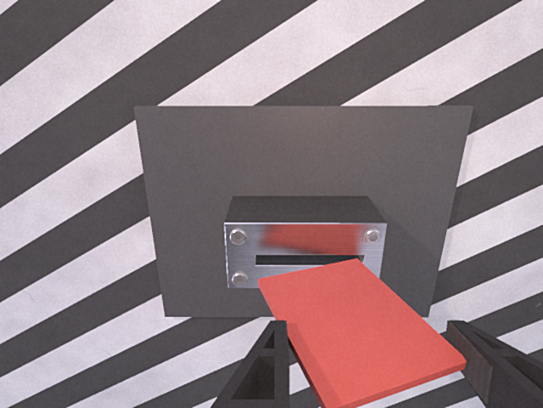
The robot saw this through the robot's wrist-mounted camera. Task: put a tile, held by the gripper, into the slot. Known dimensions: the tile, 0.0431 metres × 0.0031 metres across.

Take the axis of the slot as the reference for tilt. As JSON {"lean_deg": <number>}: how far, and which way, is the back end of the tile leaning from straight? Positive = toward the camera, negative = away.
{"lean_deg": -4}

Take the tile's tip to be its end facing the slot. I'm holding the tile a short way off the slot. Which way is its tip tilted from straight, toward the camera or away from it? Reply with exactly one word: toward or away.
toward

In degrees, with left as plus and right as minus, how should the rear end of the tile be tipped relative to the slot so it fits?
+19°

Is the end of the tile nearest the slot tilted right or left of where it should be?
left
